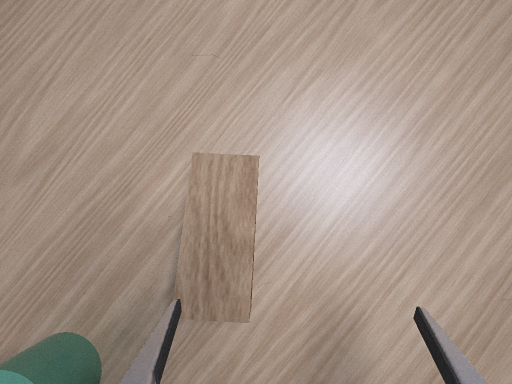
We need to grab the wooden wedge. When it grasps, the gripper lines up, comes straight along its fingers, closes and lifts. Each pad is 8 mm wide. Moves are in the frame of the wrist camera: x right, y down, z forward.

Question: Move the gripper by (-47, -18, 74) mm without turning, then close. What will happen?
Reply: It's held firmly, and lifts cleanly.

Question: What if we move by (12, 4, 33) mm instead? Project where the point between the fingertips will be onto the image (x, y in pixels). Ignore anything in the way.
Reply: (311, 296)

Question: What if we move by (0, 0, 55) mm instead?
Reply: (286, 278)

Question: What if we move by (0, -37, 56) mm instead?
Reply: (286, 220)

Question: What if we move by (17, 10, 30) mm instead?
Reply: (320, 308)

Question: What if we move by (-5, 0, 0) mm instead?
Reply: (286, 308)

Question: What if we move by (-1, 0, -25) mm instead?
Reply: (300, 330)

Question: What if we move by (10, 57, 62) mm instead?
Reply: (300, 364)

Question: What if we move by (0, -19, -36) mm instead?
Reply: (308, 289)
